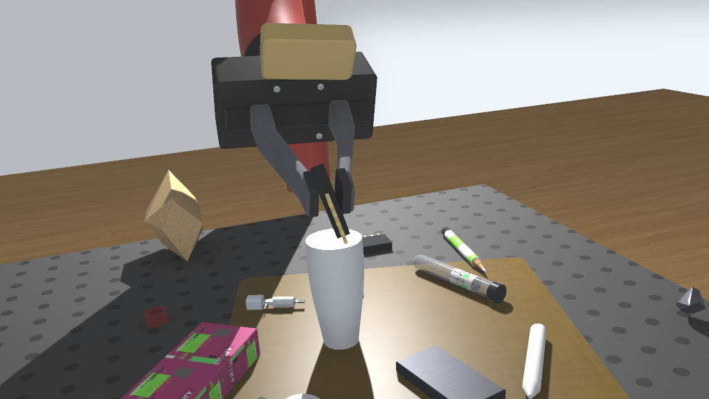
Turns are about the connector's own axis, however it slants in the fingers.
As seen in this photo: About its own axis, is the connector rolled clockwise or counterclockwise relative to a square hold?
Counterclockwise
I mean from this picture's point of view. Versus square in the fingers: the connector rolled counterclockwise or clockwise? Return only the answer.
Counterclockwise
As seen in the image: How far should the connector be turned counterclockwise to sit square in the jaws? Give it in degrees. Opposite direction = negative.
-20
